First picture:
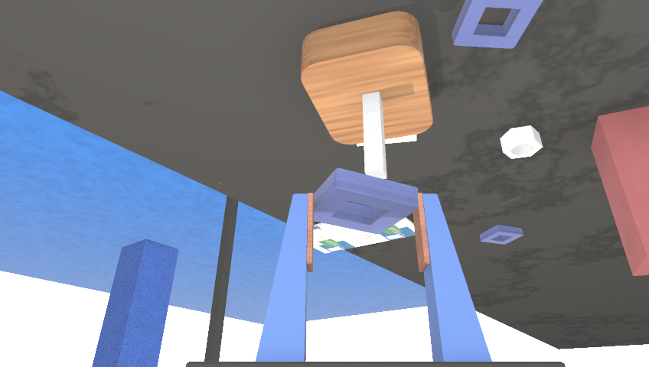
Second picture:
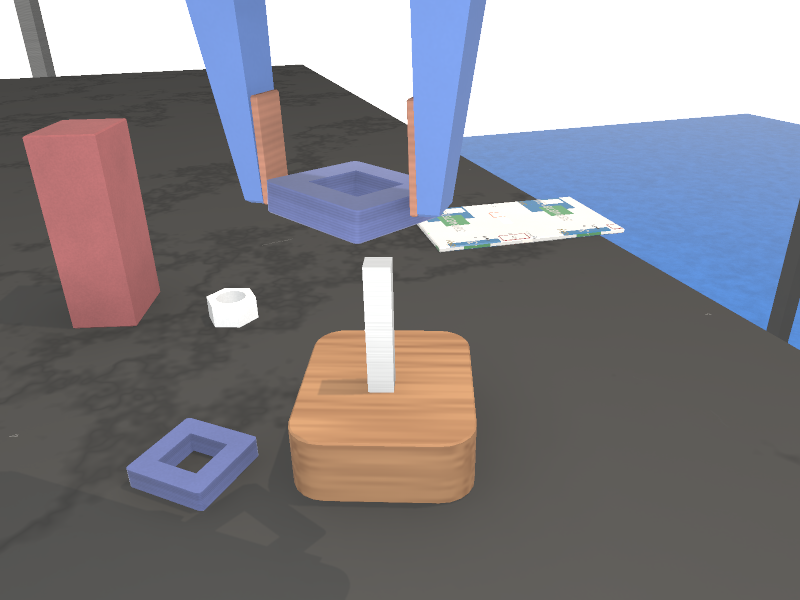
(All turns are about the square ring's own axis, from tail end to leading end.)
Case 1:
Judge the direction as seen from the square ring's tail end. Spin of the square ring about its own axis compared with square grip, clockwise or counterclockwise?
Clockwise
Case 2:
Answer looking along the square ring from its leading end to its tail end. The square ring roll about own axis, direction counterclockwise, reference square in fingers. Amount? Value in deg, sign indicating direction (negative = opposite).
20
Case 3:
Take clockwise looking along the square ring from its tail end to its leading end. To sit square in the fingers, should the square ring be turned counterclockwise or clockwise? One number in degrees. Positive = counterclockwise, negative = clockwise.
20
